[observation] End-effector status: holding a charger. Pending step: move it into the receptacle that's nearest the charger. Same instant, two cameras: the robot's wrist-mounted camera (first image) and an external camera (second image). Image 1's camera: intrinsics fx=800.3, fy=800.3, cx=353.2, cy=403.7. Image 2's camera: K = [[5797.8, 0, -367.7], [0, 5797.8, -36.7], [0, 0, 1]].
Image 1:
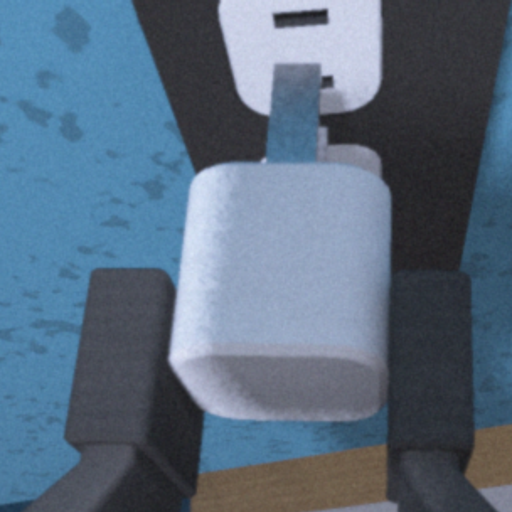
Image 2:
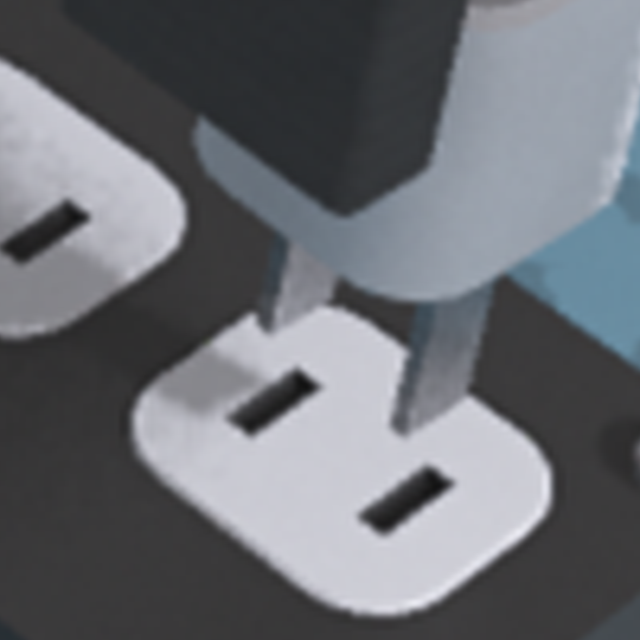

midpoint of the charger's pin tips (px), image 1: (302, 98)
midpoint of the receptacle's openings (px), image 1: (305, 52)
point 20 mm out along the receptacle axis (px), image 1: (312, 169)
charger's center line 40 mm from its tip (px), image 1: (285, 357)
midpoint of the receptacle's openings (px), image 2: (339, 450)
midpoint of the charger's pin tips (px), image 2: (358, 367)
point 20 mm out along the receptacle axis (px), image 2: (362, 252)
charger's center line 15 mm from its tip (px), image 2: (395, 209)
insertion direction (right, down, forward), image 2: [0.00, 0.74, 0.67]
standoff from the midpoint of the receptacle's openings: 8.2 mm
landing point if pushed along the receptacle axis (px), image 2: (348, 447)
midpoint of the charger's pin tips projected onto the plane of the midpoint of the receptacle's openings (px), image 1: (299, 52)
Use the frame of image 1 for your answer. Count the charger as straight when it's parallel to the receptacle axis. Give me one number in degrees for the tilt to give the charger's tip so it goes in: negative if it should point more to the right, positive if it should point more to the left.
+5.6°
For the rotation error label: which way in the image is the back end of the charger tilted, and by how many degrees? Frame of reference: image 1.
Left, 5.6°
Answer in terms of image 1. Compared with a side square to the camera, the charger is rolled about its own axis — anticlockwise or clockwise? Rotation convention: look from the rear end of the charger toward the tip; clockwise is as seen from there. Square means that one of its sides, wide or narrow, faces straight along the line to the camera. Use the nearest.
anticlockwise
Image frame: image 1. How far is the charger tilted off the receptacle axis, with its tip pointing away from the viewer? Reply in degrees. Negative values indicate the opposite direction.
1.4
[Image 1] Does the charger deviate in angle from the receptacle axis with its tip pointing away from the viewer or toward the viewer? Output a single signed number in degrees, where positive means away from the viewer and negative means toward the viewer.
1.4
